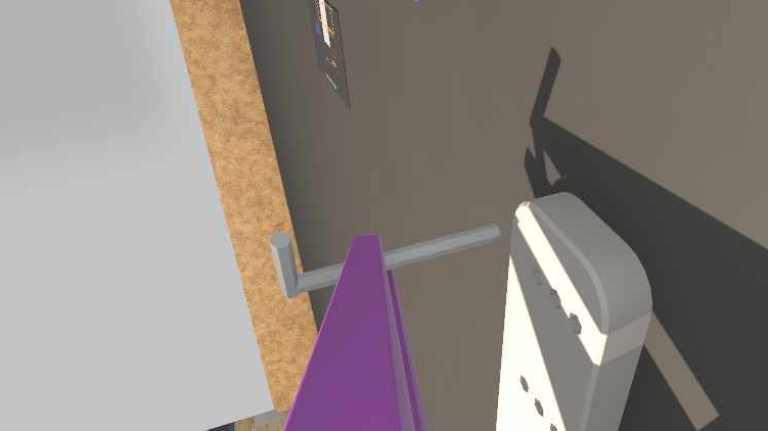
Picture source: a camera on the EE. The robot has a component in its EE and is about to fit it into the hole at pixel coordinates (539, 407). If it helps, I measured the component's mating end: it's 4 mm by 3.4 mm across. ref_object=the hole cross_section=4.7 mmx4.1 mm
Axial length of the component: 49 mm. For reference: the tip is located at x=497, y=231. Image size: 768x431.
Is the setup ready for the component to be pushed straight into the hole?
No. Roll the component 17° counterclockwise, as seen from its back end. Move the component 40.8 mm down in the image and 18.3 mm away from the camera. Then push it straight in.
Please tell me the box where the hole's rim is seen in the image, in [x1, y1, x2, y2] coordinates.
[534, 398, 543, 416]
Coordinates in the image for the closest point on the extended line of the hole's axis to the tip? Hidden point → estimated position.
x=527, y=411
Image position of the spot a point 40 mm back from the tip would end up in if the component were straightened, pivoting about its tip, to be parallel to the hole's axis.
x=324, y=276
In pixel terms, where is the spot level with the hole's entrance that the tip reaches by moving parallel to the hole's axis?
x=509, y=228
